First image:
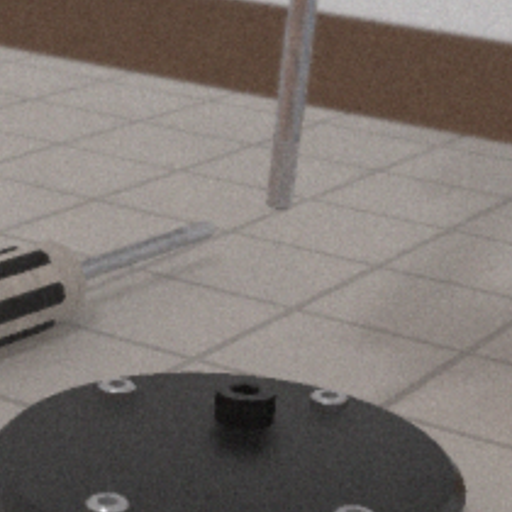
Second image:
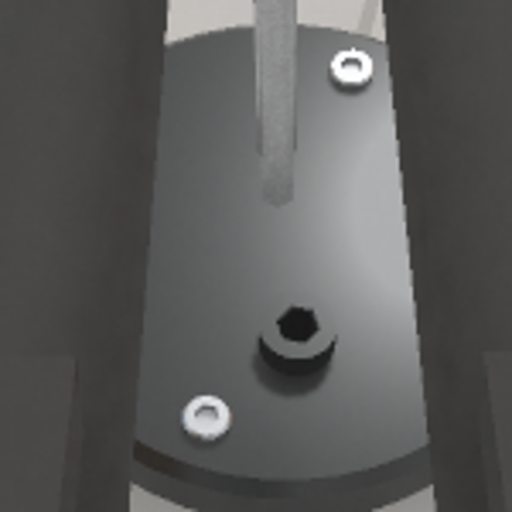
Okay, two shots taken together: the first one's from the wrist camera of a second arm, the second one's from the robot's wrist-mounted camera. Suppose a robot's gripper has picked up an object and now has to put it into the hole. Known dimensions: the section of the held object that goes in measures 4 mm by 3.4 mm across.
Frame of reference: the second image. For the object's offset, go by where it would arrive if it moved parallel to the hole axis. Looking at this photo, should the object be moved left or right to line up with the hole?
It should be moved right.
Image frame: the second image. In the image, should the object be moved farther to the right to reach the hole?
Yes
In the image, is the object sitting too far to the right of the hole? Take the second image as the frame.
No
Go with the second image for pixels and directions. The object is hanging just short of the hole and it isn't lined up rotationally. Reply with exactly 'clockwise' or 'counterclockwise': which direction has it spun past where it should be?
clockwise
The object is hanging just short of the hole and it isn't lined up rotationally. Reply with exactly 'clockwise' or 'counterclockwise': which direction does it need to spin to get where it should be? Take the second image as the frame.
counterclockwise
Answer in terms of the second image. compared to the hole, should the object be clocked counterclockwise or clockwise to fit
counterclockwise
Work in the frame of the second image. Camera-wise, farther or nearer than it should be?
Farther
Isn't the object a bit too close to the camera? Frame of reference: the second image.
No
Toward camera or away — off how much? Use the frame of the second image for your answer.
1 mm away from the camera.
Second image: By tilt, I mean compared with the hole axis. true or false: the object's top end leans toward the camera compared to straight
true
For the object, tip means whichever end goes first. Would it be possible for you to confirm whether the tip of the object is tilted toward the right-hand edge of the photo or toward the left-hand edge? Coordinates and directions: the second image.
It is tilted toward the right-hand edge.
